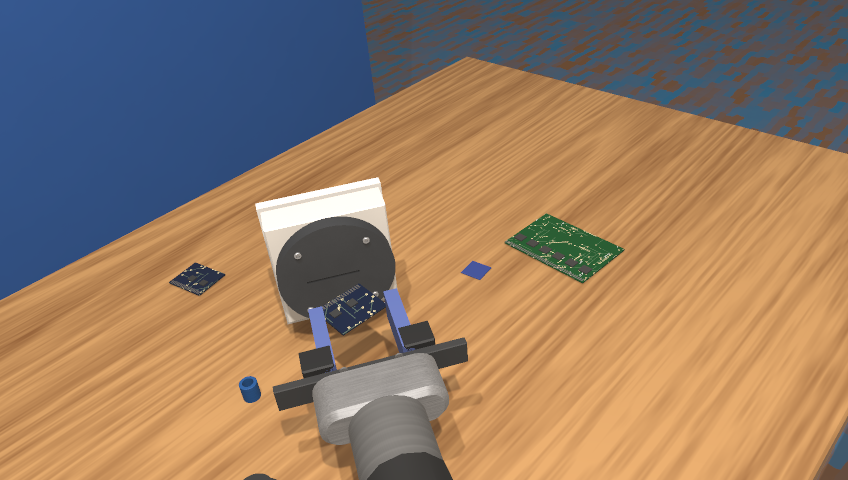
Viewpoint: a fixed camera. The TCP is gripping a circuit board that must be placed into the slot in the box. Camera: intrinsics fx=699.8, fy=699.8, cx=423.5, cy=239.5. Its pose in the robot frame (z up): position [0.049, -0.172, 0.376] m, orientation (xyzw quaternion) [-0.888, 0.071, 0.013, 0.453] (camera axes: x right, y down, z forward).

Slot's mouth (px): (333, 277)
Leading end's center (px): (337, 297)
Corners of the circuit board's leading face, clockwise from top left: (314, 310), (358, 283), (359, 284), (315, 312)
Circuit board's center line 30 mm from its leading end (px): (364, 318)
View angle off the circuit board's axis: 49.8 degrees
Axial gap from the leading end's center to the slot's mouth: 21.8 mm
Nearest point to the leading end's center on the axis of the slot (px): (338, 295)
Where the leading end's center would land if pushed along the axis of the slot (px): (332, 278)
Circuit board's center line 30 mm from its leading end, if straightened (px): (344, 325)

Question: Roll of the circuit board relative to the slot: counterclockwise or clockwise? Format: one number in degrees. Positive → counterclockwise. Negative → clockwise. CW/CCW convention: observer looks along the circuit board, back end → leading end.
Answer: 0.0

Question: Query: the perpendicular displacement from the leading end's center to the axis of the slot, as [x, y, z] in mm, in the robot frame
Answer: [1.0, 0.1, 1.3]

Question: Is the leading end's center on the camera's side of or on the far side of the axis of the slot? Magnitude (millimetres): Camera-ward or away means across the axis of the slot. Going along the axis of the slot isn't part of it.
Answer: Far side, 1.2 mm

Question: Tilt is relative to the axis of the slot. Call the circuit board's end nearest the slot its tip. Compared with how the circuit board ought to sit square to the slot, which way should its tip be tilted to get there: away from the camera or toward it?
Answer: Away from the camera

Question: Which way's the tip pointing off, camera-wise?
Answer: Toward the camera.

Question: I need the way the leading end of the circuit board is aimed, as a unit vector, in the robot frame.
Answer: [-0.58, 0.81, 0.05]

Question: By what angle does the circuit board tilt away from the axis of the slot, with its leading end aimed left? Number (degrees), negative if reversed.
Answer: 26.9

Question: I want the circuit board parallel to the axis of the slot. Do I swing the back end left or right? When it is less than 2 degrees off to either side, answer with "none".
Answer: Left
